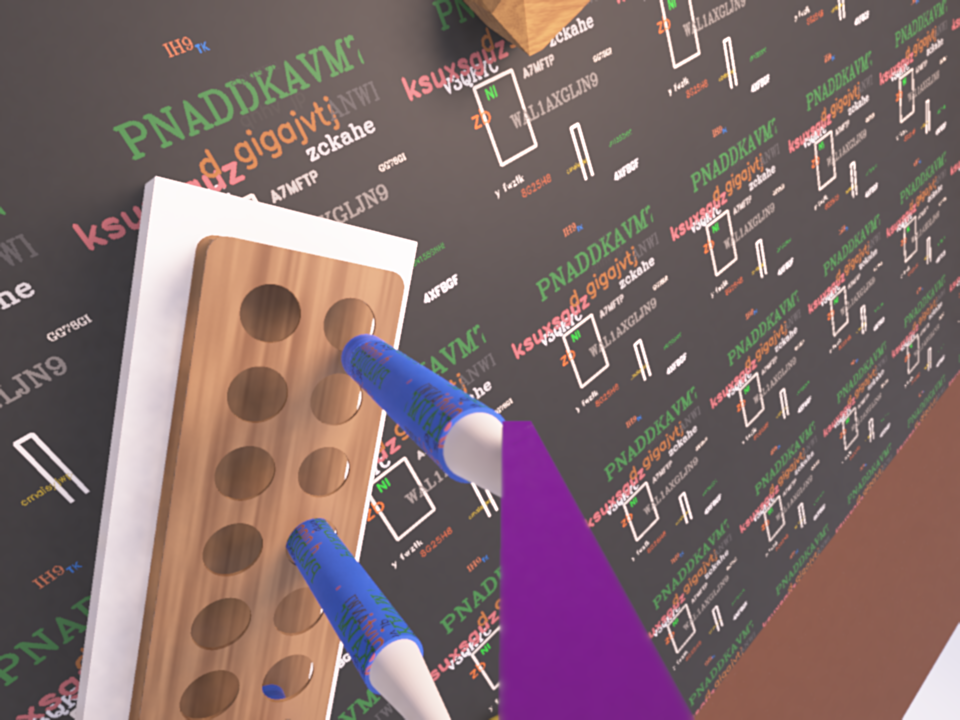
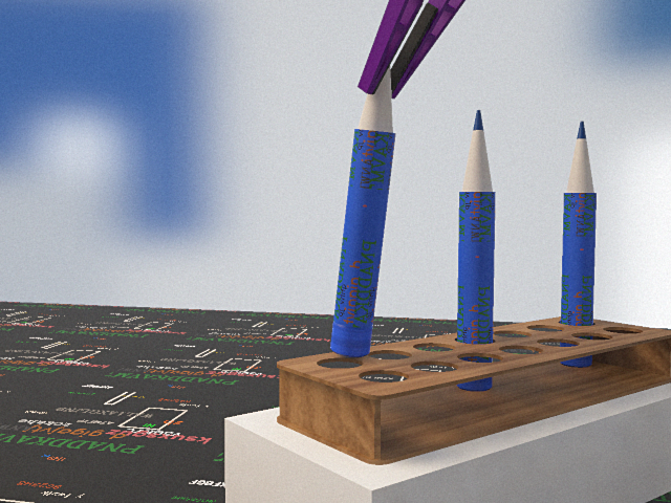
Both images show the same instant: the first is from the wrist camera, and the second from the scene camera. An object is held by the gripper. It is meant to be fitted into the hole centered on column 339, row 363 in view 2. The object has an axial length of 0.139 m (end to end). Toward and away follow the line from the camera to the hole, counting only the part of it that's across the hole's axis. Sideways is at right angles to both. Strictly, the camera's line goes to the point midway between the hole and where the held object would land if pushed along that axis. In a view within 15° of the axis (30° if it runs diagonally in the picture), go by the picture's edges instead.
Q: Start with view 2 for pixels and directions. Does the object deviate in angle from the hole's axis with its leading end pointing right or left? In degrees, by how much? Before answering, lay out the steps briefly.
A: Leading end at (349, 351)
50 mm back along its center line: (362, 242)
If it were straight, that would be at (350, 240)
The difference has a component of 11.9 px right
At about 2.27 px/mm, that's 11.9 / 2.27 = 5.2 mm
Its rear end leans asin(5.2 / 50) = 6° that way, so its leading end points left
Answer: left, 6 deg
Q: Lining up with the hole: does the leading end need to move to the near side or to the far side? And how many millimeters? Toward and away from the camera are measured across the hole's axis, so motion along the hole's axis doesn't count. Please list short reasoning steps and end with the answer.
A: View 2: leading end at (349, 351), hole at (339, 363)
View 1: leading end at (364, 356), hole at (350, 325)
Let g be the gap along the axis, d the offset away from view 2's camera, and s the offset to the right in view 2
s ≈ 4.4 mm
In view 2 it looks 5.1 mm out along the axis: 0.97 g + 0.22 d = 5.1
In view 1 it looks 9.3 mm out along the axis: 0.38 g + 0.83 d - 0.39 s = 9.3
Solving: g = 2.5 mm, d = 12.1 mm
Answer: near side, 12.1 mm
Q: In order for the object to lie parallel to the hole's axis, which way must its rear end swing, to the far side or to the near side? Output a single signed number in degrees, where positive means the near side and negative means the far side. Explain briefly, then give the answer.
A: If it were straight, the object would be seen about 78° from end-on
It's seen about 73° from end-on
Its rear end leans 78 - 73 = 5° to the near side, so its leading end points to the far side
Answer: -5
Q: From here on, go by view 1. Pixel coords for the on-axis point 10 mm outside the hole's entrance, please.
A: (360, 329)
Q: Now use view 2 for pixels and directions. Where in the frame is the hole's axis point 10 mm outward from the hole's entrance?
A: (339, 340)
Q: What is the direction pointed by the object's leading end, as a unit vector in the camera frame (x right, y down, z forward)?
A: [-0.11, 0.98, 0.16]
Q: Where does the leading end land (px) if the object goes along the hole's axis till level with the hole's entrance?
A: (349, 357)
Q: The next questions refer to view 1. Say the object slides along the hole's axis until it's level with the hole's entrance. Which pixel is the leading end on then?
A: (362, 355)
